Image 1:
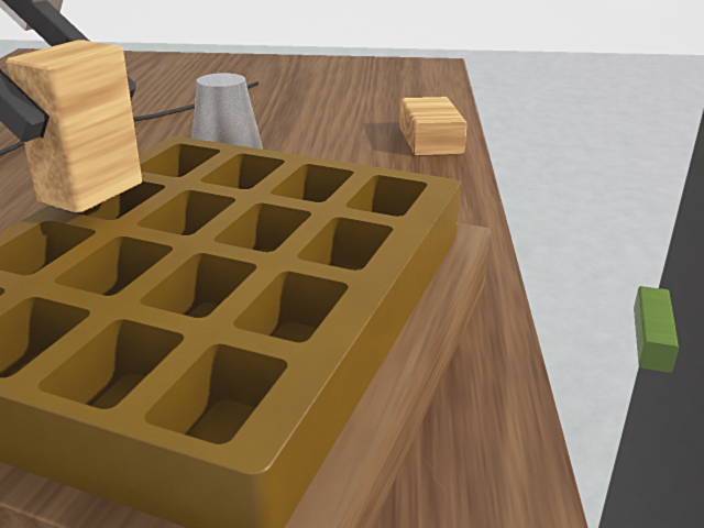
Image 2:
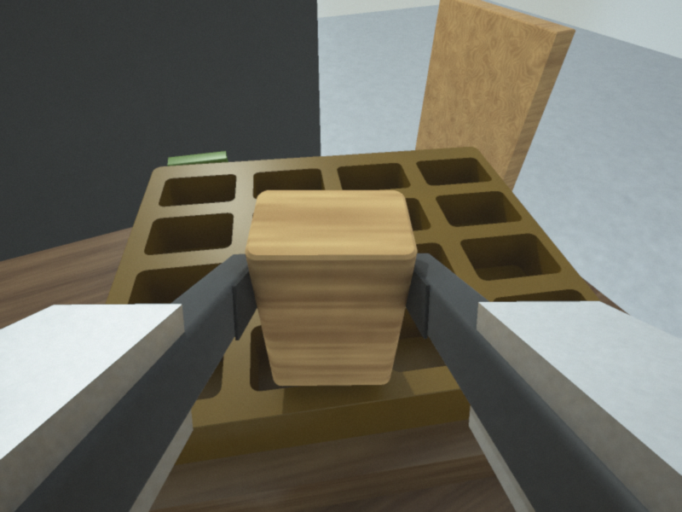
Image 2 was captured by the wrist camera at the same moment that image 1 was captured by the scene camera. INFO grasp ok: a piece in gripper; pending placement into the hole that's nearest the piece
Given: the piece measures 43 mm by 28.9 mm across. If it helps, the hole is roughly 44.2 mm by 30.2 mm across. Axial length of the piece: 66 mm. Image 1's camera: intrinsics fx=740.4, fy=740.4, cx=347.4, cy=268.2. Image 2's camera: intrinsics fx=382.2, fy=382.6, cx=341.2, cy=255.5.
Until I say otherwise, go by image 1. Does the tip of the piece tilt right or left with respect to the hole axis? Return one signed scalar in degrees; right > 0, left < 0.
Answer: 0
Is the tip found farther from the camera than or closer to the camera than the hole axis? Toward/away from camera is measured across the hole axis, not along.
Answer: Closer
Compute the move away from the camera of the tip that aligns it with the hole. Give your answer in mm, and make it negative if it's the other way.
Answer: 3.7
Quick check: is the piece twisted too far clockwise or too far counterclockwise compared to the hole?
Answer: clockwise
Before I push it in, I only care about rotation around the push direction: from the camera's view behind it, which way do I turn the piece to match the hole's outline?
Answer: Counterclockwise
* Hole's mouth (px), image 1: (116, 197)
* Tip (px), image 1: (91, 191)
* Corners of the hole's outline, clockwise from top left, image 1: (61, 210), (119, 176), (168, 185), (114, 221)
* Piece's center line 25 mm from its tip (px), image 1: (82, 141)
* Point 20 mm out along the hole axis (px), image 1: (110, 159)
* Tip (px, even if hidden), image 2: (331, 351)
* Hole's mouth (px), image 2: (305, 350)
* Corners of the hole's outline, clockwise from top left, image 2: (250, 326), (352, 314), (365, 376), (249, 392)
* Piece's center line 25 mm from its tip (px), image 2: (331, 312)
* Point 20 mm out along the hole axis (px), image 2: (302, 321)
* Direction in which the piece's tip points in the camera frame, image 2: [-0.02, 0.71, 0.70]
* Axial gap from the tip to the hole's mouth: 6.5 mm
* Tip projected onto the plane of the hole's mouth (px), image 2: (331, 360)
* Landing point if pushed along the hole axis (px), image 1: (93, 203)
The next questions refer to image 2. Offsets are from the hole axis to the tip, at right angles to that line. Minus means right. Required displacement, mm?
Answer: 10.6 mm
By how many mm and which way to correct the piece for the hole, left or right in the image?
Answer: 10.6 mm left
